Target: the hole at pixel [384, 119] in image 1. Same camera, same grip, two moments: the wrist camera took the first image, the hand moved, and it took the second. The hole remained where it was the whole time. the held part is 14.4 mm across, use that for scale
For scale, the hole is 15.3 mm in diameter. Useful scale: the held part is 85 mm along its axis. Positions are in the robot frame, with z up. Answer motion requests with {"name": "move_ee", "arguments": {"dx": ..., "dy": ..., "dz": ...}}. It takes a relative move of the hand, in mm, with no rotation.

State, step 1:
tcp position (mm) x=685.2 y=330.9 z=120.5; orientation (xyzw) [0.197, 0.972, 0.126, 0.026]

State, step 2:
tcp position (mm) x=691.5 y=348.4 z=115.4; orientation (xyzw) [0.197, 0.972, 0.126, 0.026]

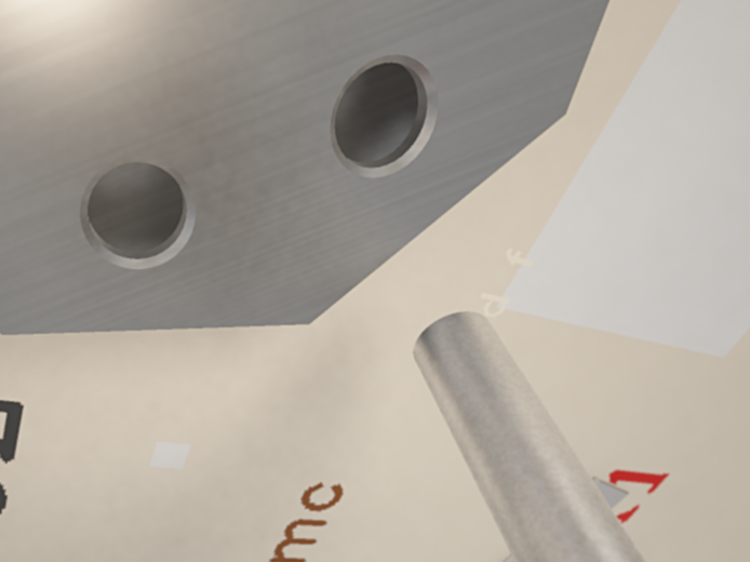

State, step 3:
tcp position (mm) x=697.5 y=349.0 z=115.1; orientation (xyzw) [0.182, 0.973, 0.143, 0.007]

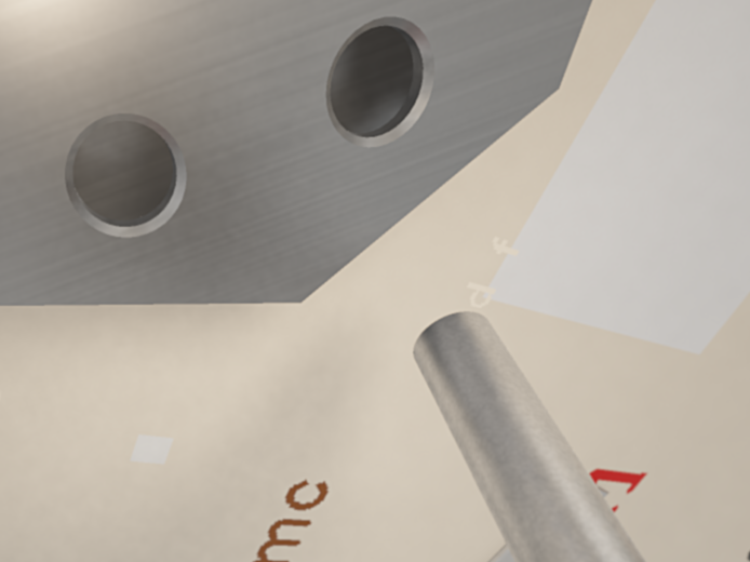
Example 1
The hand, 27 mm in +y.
{"name": "move_ee", "arguments": {"dx": 0.0, "dy": 27.0, "dz": 0.0}}
